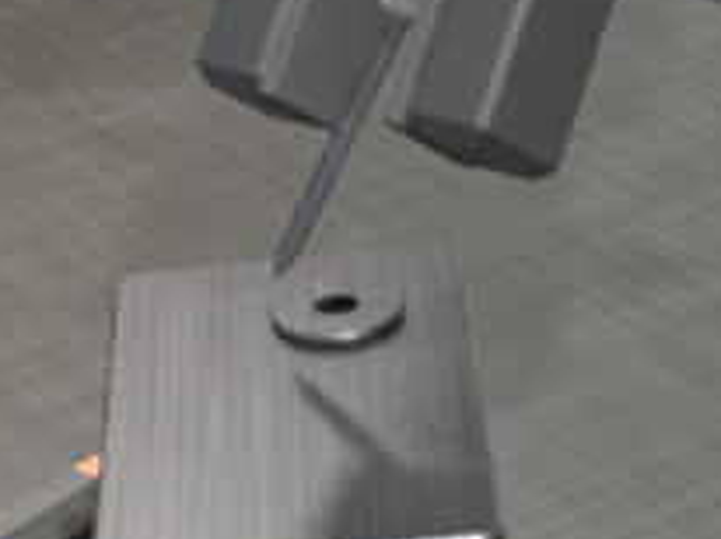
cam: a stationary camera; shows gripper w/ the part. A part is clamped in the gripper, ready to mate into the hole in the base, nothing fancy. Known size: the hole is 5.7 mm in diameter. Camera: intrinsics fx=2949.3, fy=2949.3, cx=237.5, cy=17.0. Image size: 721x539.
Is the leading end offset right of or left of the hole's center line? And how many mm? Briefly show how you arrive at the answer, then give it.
Leading end at (274, 278), hole at (336, 304)
Gap along the axis ≈ 6.6 mm
Pushed straight in, it lands at (280, 327)
Its miss has a component of 58.0 px left
Scale that way ≈ 8.28 px/mm
Offset = 58.0 / 8.28 = 7.0 mm
Answer: 7.0 mm left

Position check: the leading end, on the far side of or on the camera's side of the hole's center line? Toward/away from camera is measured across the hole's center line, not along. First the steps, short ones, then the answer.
Leading end at (274, 278), hole at (336, 304)
Gap along the axis ≈ 6.6 mm
Pushed straight in, it lands at (280, 327)
Its miss has a component of 16.6 px towards the camera
Scale that way ≈ 3.83 px/mm
Offset = 16.6 / 3.83 = 4.3 mm
Answer: Camera's side

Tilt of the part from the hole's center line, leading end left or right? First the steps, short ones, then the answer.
Leading end at (274, 278)
30 mm back along its center line: (353, 114)
If it were straight, that would be at (246, 47)
The difference has a component of 98.0 px right
At about 8.77 px/mm, that's 98.0 / 8.77 = 11.2 mm
Its upper end leans asin(11.2 / 30) = 22° that way, so its leading end points left
Answer: Left

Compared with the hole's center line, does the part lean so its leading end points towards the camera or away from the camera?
Away

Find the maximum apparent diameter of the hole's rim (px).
47

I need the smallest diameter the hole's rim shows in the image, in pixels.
22

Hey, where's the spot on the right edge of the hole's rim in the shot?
(359, 301)

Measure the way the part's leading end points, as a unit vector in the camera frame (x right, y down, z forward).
[-0.29, 0.68, 0.68]

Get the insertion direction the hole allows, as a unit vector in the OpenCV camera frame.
[0.11, 0.92, 0.37]

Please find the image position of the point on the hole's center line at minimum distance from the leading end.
(331, 256)
